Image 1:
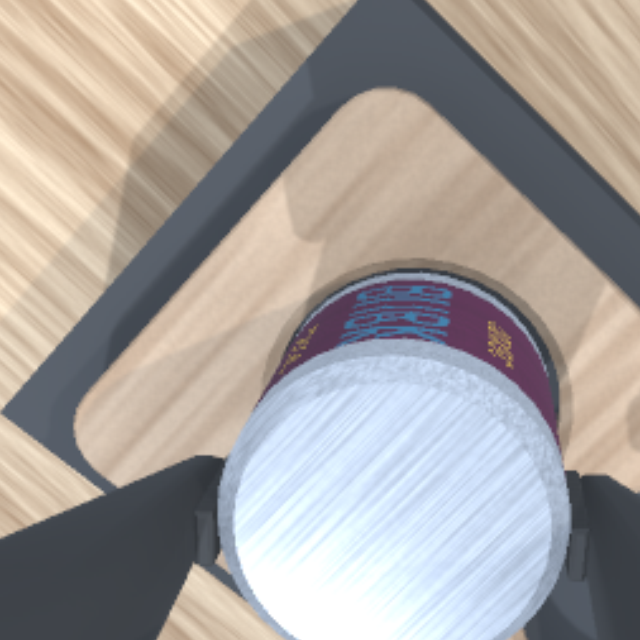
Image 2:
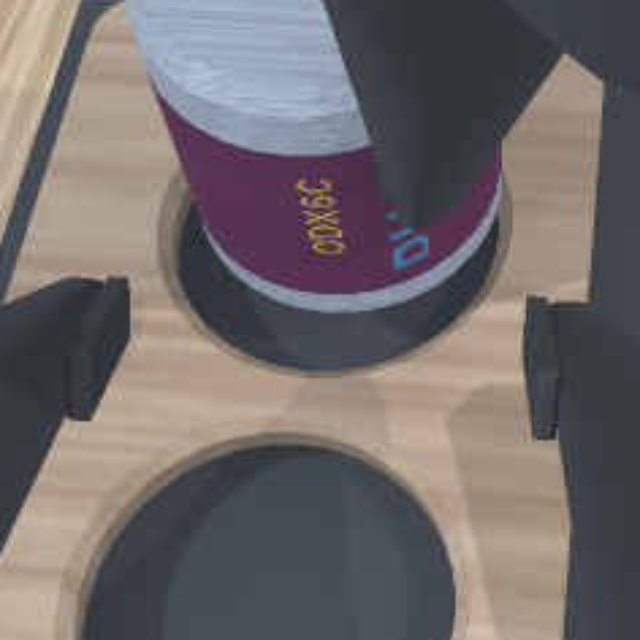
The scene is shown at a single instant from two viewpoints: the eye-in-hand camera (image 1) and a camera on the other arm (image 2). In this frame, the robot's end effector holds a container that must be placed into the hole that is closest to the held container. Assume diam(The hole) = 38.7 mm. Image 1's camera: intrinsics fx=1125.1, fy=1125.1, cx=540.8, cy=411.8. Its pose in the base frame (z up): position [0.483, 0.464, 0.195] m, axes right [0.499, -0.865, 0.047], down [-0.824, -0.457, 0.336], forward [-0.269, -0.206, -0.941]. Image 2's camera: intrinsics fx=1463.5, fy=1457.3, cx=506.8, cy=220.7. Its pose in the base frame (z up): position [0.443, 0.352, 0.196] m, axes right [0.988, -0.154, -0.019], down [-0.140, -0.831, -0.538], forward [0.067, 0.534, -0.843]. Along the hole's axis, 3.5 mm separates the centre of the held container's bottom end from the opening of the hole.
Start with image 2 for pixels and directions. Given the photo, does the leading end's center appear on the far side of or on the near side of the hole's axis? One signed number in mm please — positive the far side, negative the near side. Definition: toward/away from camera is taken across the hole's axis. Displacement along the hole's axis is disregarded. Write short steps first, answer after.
Image 2: leading end at [352, 190], hole at [335, 218]
Image 1: leading end at [417, 400], hole at [418, 412]
Let g be the gap along the axis, d the offset away from image 2's camera, and s the offset to the right in image 2
s ≈ 2.7 mm
In image 2 it looks 2.8 mm out along the axis: 0.55 g + 0.83 d - 0.01 s = 2.8
In image 1 it looks -0.4 mm across the axis (right is positive): -0.97 d + 0.26 s = -0.4
Solving: g = 3.4 mm, d = 1.1 mm
So: 1.1
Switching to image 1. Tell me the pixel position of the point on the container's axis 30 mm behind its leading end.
[400, 492]
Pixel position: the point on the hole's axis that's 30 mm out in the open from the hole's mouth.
[402, 504]
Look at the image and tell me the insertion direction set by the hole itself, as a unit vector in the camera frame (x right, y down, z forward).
[-0.05, -0.34, 0.94]
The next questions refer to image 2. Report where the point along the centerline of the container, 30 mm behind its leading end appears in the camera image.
[320, 22]
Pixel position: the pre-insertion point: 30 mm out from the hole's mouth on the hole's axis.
[299, 57]
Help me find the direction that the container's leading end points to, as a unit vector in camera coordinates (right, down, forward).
[0.02, 0.54, 0.84]
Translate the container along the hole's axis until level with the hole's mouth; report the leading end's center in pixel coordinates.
[355, 206]
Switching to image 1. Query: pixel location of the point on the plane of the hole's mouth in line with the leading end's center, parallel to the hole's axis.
[418, 391]
